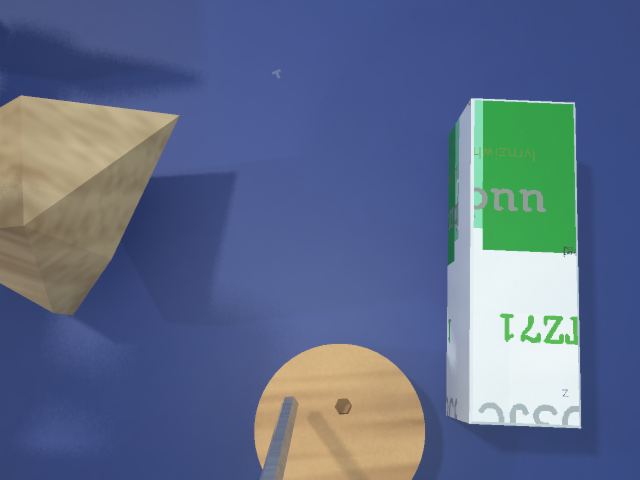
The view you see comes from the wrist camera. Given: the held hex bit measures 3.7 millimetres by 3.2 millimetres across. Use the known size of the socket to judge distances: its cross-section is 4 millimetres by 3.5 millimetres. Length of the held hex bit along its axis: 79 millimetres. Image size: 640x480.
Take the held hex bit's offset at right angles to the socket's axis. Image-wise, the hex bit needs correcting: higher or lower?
Lower
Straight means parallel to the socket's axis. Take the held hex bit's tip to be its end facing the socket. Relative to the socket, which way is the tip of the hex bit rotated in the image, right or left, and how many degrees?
Right, 3 degrees
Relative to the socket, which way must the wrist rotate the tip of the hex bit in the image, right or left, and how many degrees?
Left, 3 degrees
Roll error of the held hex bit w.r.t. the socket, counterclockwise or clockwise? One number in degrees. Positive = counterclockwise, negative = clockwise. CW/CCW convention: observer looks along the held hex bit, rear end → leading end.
0
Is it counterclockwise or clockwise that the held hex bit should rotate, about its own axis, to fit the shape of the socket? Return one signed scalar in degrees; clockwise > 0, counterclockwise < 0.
0
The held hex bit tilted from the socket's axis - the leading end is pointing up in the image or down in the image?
up
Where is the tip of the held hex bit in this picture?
(289, 403)
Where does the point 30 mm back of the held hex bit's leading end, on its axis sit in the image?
(276, 457)
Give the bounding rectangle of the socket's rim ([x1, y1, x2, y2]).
[334, 398, 351, 414]
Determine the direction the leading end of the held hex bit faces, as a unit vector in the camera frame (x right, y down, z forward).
[0.04, -0.08, 1.00]
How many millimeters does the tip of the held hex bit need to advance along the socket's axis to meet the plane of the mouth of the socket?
Can't tell exactly when looking along the axis: about 4 to 22 mm. A look from the side would settle it.
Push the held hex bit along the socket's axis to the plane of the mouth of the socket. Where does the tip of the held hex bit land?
(291, 401)
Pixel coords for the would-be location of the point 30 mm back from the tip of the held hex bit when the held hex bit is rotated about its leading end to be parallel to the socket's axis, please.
(285, 413)
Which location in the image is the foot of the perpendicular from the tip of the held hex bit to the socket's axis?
(345, 409)
